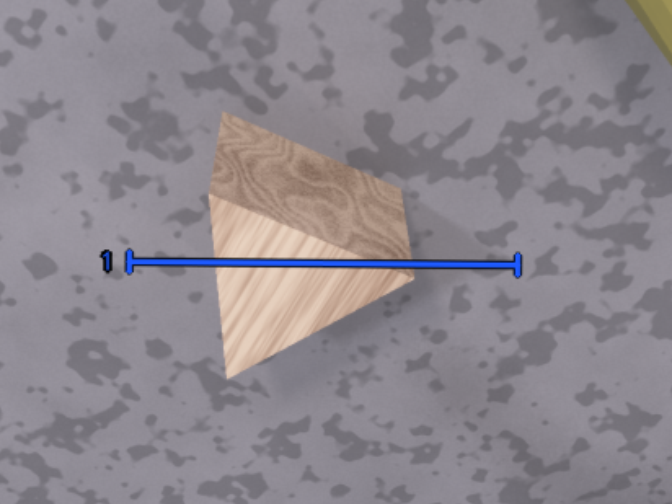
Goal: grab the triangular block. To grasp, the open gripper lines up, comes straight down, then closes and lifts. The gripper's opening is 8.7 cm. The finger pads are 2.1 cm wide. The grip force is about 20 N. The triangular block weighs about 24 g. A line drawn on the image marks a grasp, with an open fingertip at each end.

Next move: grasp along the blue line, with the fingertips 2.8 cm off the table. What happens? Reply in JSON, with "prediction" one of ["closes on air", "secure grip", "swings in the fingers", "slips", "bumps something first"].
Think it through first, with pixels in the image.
Open fingertips: (129, 261) and (517, 265)
Way in: clear.
The fingers overlap it by 0.8 cm from their tips.
Width at the pads: 4.2 cm
Once gripped, the pads press on it head-on.
Weight: about 24 g
Center of mass: (285, 239), 0.5 cm horizontally from the middle of where it's gripped
The pads can hold that.
Answer: {"prediction": "secure grip"}
